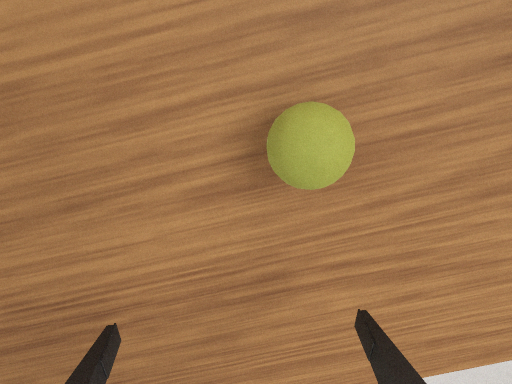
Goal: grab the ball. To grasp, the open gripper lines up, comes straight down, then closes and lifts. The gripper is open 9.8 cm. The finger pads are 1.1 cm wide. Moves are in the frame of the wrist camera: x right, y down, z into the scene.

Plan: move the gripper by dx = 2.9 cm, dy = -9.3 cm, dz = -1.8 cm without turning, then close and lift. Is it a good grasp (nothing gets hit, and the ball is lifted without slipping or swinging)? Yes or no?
No

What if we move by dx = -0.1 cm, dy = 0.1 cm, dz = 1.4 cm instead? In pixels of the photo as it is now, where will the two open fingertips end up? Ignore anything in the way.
[129, 320] and [342, 307]

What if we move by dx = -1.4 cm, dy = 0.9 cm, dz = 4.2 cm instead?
[126, 314] and [306, 304]

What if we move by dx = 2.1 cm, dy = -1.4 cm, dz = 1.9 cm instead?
[181, 283] and [386, 273]

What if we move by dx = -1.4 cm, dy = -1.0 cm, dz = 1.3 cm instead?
[99, 295] and [316, 283]

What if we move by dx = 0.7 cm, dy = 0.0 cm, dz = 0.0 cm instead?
[136, 332] and [372, 318]
